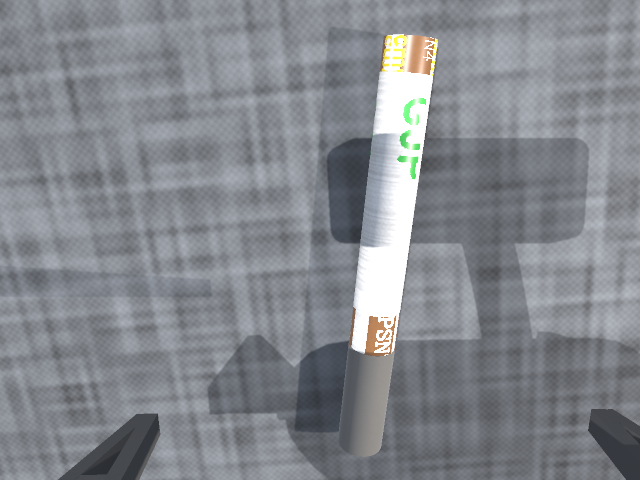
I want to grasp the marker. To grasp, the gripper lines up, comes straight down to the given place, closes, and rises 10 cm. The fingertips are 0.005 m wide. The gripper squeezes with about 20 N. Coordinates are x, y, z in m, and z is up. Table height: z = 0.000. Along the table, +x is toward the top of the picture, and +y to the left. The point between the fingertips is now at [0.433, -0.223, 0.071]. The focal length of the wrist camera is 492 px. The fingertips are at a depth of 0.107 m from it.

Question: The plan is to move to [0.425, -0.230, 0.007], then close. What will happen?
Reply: It's held firmly, and lifts cleanly.

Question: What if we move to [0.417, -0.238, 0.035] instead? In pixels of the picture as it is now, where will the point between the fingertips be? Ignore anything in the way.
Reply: [411, 393]

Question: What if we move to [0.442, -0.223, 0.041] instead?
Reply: [363, 324]

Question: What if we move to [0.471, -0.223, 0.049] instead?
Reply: [368, 229]

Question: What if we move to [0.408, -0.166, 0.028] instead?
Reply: [177, 404]

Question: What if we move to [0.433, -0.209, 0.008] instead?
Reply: [312, 305]
